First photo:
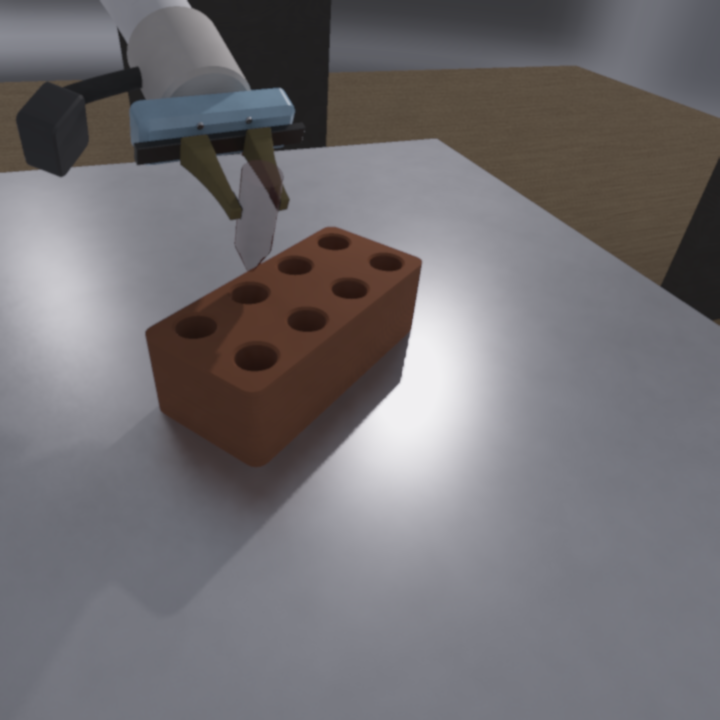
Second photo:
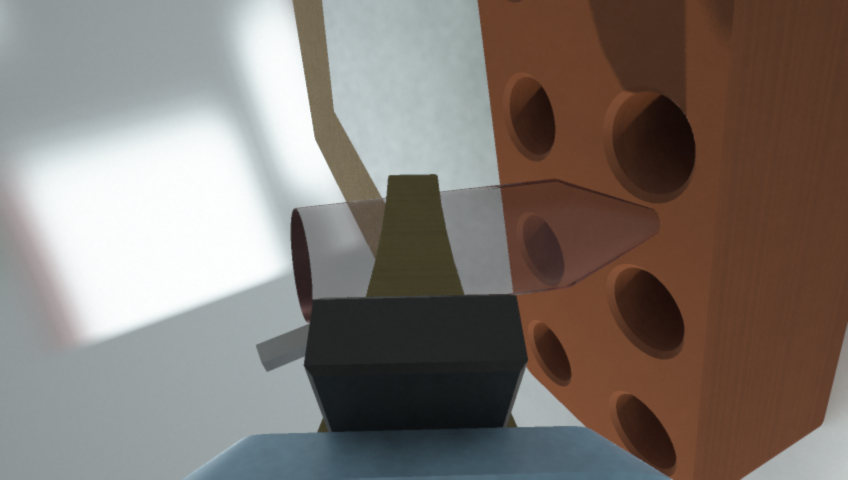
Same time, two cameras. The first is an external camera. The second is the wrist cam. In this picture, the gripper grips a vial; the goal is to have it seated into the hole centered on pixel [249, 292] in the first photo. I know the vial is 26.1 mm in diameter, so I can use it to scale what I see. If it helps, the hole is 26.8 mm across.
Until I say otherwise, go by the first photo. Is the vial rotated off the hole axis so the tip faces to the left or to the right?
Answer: Left
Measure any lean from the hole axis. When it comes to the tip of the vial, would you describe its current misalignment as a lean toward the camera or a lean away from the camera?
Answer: Away
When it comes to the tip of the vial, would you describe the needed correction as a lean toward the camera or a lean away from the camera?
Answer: Toward
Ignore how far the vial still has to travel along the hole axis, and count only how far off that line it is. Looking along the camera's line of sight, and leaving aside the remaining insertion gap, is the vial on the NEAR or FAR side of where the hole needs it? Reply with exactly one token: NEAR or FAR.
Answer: FAR
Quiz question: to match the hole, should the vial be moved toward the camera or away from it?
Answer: Toward it
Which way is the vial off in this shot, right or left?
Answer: It's off to the right.
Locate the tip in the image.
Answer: [250, 268]
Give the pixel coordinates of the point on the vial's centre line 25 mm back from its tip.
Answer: [253, 243]
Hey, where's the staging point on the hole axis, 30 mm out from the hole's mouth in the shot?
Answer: [247, 255]
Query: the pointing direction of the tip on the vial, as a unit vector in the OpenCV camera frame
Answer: [-0.24, 0.58, 0.78]
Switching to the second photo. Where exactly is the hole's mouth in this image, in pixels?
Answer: [644, 146]
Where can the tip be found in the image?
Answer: [652, 221]
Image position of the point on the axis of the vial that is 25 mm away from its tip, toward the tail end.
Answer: [552, 234]
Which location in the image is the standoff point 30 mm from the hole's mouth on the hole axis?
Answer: [547, 181]
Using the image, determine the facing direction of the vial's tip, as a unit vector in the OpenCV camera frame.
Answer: [0.99, -0.12, 0.09]
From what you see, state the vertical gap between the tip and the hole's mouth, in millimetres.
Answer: 8.9
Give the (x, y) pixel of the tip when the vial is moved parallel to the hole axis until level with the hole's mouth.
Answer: [680, 210]
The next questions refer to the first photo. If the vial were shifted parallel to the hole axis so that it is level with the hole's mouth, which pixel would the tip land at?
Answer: [250, 279]
